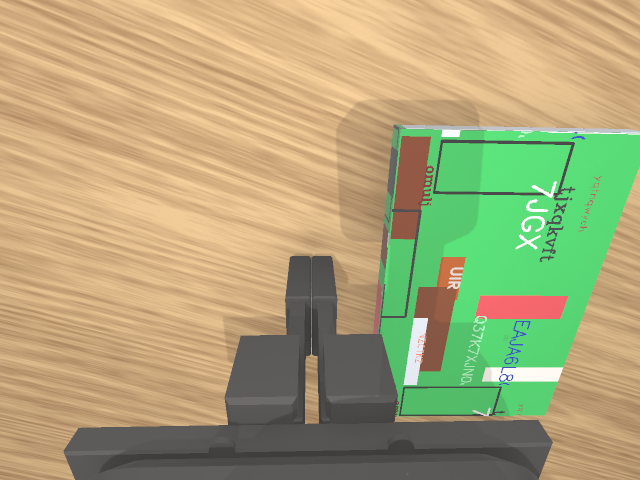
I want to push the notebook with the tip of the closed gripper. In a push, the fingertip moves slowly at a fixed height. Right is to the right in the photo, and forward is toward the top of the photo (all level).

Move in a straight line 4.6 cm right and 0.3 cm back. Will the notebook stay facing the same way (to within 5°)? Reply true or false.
true

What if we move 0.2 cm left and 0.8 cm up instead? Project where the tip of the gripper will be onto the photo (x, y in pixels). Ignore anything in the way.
(304, 293)
